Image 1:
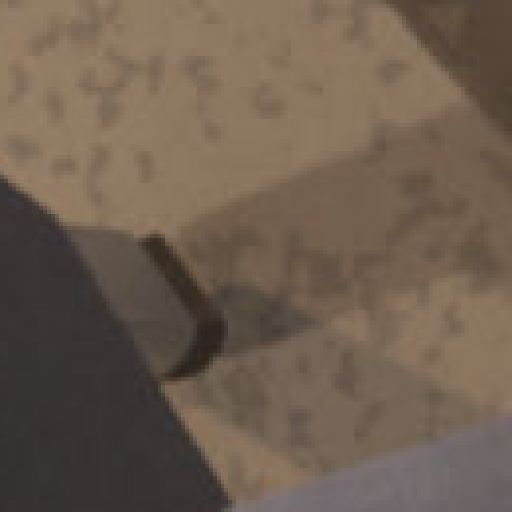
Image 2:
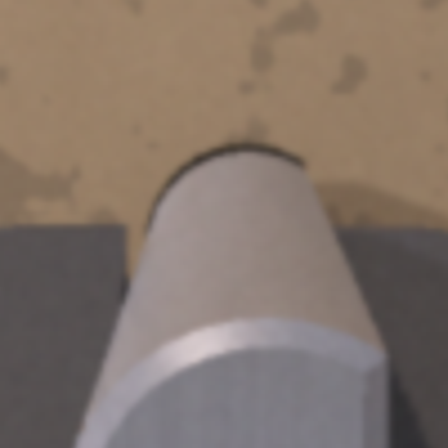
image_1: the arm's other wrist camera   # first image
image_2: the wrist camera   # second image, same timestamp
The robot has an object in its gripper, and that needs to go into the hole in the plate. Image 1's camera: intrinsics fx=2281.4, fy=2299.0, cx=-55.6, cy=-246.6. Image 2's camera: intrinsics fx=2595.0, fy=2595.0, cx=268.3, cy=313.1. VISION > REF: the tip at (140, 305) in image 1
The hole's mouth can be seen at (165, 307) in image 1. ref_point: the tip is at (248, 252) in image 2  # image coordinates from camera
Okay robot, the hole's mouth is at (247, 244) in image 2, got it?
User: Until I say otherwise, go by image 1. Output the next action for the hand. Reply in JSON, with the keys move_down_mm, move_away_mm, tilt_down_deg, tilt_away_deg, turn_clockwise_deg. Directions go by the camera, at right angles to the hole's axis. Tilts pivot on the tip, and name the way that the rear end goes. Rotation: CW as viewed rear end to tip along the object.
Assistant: {"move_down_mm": 0.0, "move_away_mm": 0.0, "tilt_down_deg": 0, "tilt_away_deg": 0, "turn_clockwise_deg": 0}
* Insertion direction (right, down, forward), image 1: [0.54, 0.23, 0.81]
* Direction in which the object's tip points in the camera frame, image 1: [0.54, 0.23, 0.81]
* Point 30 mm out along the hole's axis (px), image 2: (251, 302)
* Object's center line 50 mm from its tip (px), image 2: (257, 375)
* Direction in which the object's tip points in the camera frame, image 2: [-0.02, -0.12, 0.99]
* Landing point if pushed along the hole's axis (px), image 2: (247, 244)
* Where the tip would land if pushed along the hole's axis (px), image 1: (165, 307)
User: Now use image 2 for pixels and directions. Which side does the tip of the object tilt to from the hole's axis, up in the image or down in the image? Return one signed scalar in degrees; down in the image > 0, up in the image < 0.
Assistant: 0
